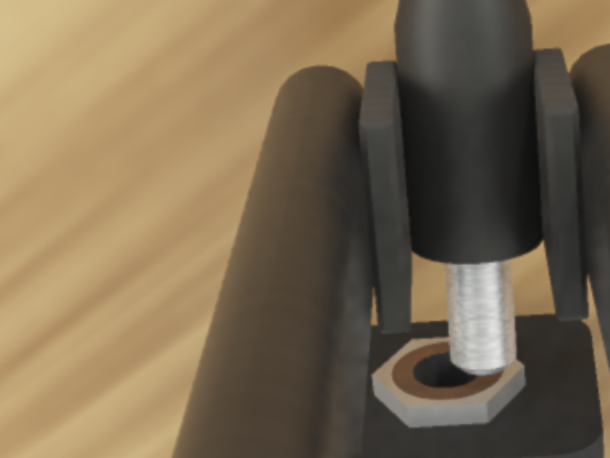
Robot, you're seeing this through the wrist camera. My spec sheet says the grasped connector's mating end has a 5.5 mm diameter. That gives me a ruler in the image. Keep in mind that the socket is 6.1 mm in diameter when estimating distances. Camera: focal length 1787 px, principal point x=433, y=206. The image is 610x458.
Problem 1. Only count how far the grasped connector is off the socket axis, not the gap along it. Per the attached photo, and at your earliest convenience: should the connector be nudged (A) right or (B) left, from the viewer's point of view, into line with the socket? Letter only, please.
B
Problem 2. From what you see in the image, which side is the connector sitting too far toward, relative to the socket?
The right
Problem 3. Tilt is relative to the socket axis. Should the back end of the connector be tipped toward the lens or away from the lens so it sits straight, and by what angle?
Toward the lens, 7°
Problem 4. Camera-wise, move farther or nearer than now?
Farther
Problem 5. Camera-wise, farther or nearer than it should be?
Nearer
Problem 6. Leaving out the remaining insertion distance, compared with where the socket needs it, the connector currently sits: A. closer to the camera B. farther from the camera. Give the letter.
A
